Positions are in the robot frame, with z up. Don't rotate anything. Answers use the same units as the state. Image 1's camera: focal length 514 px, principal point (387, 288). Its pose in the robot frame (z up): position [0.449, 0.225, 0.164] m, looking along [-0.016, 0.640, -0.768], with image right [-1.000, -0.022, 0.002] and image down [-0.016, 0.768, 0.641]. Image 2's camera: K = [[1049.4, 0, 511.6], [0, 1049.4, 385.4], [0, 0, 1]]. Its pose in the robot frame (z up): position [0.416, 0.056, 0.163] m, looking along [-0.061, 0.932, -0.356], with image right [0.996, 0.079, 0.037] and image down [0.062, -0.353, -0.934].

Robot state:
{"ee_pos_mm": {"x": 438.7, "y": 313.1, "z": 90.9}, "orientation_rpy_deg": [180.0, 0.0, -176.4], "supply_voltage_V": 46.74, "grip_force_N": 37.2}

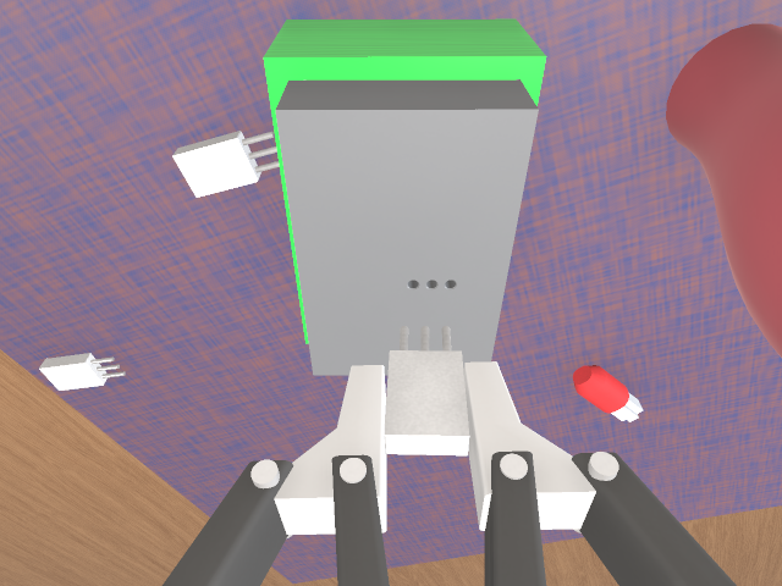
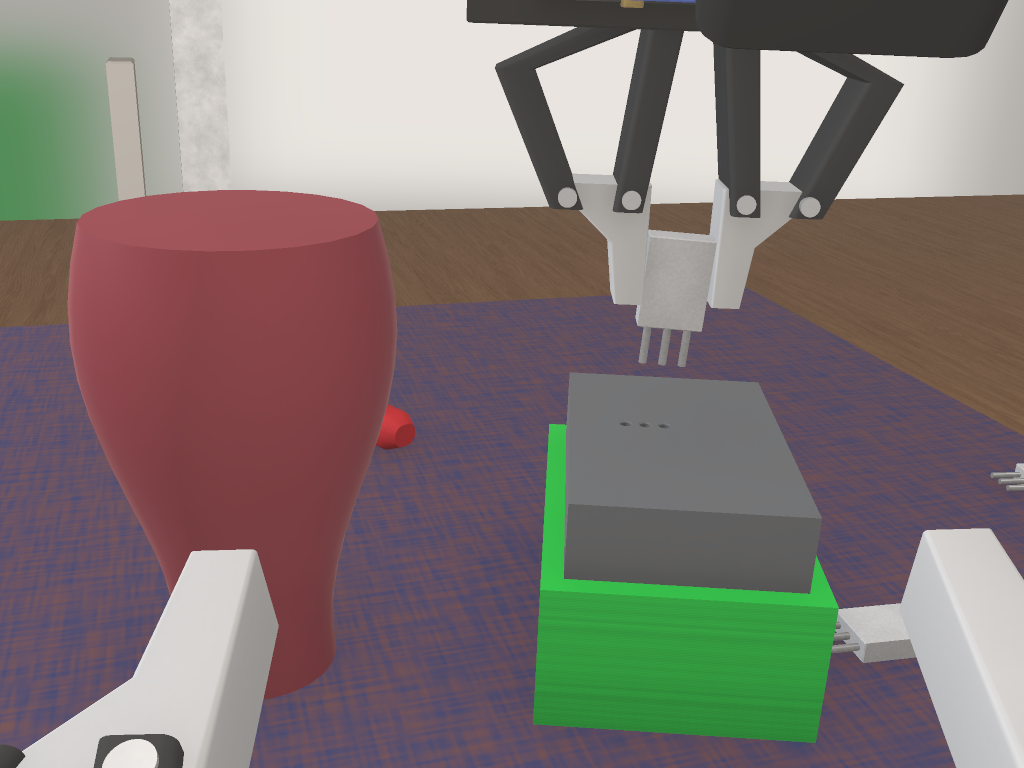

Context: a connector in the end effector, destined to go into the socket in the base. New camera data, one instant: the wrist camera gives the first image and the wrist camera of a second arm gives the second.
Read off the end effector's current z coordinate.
90.9
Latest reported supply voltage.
46.74 V
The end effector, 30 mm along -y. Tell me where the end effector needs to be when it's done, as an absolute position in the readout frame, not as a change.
{"x": 438.7, "y": 283.1, "z": 90.9}
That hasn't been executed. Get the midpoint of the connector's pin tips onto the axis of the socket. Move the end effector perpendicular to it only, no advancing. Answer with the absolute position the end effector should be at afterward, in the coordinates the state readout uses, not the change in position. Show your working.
Now at {"x": 438.7, "y": 313.1, "z": 90.9}
Move by {"x": -2.9, "y": 0.2, "z": 0.0}
x: 438.7 - 2.9 = 435.8
y: 313.1 + 0.2 = 313.3
z: 90.9 + 0.0 = 90.9
=> {"x": 435.8, "y": 313.3, "z": 90.9}
